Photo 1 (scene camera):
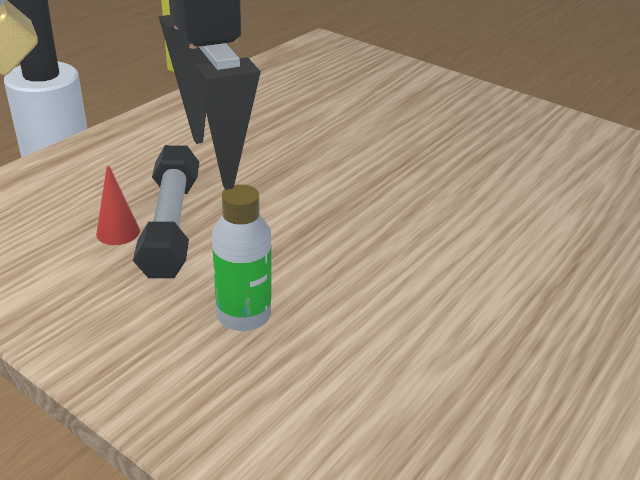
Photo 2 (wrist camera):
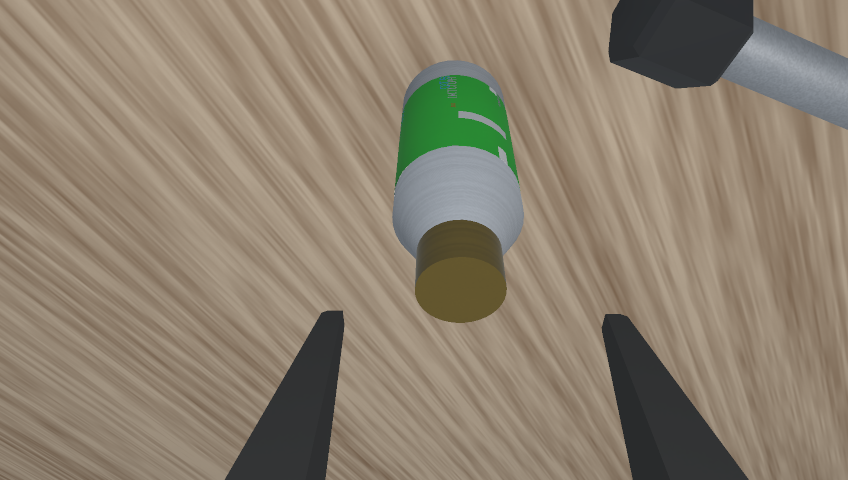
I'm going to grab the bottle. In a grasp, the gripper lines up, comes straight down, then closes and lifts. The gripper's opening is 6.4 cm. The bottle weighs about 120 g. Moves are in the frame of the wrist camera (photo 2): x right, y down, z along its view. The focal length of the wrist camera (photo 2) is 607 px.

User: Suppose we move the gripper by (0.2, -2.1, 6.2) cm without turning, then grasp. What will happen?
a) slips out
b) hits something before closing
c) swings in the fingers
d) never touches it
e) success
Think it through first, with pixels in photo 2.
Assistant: Open fingertips: (373, 235) and (557, 237)
Their height above the table: 8.7 cm
Way in: clear.
The fingers overlap it by 3.1 cm from their tips.
Width at the pads: 4.0 cm
Once gripped, the pads press on it about 30° from head-on.
Weight: about 120 g
Center of mass: (455, 170), 0.4 cm horizontally from the middle of where it's gripped
The pads can hold that.
Answer: e

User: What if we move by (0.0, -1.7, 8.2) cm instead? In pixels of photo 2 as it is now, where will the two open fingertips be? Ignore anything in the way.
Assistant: (371, 246) and (540, 247)

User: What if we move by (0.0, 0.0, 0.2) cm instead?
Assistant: (345, 316) and (601, 319)

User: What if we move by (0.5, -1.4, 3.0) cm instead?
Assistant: (372, 257) and (589, 259)

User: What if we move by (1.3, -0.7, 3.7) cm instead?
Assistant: (400, 280) and (609, 282)
